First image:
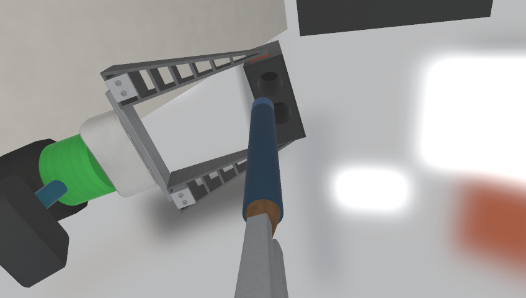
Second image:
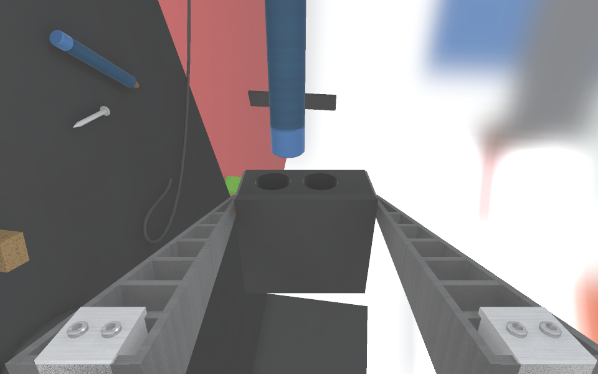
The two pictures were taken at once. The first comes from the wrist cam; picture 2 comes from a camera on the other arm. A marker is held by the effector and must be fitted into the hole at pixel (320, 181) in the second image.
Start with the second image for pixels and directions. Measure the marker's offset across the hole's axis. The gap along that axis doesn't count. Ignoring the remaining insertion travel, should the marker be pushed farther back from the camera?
Yes.
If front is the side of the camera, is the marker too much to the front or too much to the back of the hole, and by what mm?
Too much to the front, 9.2 mm.
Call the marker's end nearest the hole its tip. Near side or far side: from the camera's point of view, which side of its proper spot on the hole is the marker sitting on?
Near side
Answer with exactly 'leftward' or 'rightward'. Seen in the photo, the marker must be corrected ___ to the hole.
rightward
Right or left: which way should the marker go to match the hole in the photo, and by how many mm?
Right, 16.6 mm
